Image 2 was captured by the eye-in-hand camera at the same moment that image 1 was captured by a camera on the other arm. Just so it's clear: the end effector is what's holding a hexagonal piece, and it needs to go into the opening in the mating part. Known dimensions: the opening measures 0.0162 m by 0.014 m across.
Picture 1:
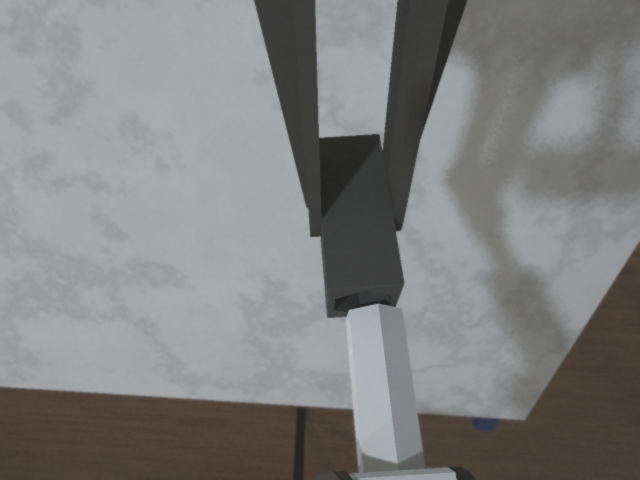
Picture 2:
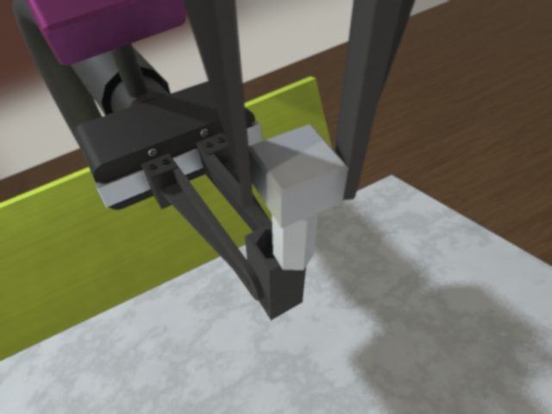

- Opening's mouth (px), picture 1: [363, 303]
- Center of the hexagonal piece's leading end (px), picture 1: [373, 314]
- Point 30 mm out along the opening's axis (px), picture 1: [379, 434]
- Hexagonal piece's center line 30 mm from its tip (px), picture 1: [387, 439]
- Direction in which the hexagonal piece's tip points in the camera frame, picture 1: [-0.06, -0.88, 0.47]
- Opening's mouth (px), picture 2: [275, 243]
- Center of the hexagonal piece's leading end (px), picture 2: [293, 254]
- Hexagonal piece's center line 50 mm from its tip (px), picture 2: [296, 164]
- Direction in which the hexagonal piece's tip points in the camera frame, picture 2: [0.02, 0.63, 0.78]
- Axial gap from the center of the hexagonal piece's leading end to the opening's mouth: 0.3 mm
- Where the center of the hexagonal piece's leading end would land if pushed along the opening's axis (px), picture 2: [293, 254]
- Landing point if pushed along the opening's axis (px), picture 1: [373, 313]

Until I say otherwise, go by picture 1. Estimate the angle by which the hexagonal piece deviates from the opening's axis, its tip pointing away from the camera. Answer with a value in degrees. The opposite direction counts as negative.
0

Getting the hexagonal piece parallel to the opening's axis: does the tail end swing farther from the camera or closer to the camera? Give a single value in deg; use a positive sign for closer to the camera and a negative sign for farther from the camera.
0

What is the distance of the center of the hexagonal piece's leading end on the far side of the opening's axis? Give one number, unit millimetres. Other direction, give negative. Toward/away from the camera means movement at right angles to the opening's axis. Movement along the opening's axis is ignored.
8.5

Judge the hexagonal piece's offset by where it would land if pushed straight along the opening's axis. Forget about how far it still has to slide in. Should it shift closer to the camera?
Yes

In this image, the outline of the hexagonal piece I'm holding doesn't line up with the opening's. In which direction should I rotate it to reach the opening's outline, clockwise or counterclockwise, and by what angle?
Counterclockwise, 4°.

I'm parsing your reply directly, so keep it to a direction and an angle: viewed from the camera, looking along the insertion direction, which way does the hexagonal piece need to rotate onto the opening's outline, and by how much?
counterclockwise 4°

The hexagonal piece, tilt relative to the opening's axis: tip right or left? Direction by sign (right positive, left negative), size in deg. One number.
1
